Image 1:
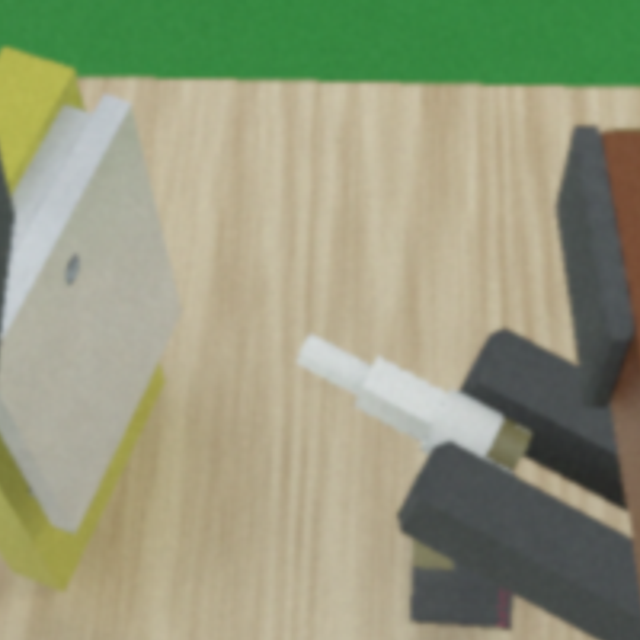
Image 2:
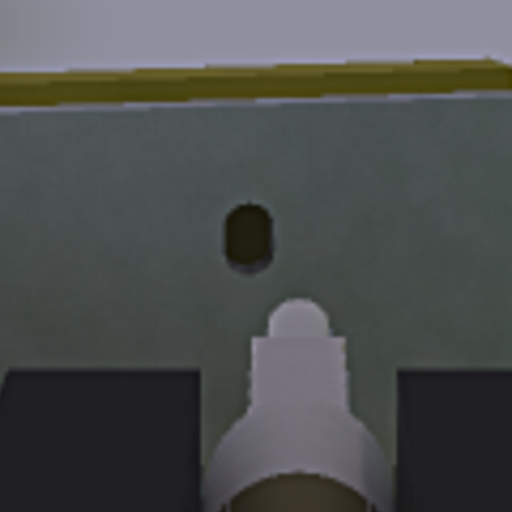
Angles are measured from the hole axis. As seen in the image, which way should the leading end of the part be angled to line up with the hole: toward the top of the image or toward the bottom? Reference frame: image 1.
bottom
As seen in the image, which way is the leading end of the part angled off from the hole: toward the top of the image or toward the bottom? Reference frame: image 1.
top
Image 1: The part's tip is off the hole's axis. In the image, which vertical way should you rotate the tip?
Down
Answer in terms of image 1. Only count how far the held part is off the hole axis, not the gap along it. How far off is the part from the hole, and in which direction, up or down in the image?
0.7 mm up
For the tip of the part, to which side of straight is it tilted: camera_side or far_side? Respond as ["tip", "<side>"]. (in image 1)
["tip", "camera_side"]
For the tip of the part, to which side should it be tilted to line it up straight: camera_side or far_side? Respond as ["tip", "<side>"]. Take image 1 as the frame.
["tip", "far_side"]
